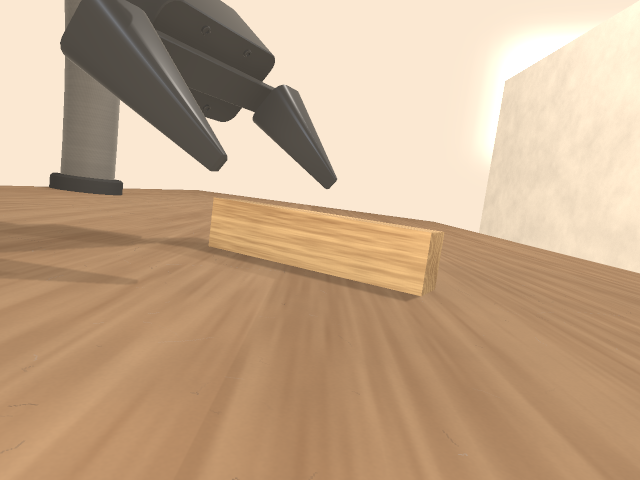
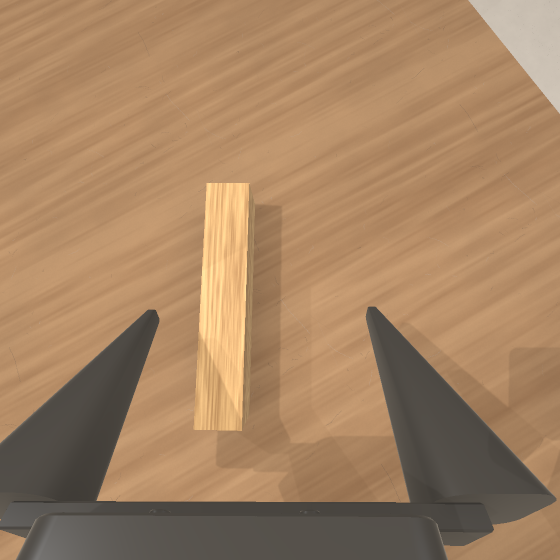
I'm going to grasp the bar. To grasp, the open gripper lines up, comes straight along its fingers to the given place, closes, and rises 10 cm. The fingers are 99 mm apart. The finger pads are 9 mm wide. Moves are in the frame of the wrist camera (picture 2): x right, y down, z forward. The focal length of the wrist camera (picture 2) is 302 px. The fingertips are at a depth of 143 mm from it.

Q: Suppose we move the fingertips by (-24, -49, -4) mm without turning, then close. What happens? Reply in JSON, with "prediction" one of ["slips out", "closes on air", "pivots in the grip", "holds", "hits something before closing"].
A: {"prediction": "closes on air"}

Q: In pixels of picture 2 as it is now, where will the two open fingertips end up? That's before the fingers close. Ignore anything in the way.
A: (103, 210) and (317, 205)

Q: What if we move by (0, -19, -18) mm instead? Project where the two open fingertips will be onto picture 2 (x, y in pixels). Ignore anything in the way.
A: (140, 274) and (379, 270)

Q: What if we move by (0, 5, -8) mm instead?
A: (150, 327) and (372, 325)
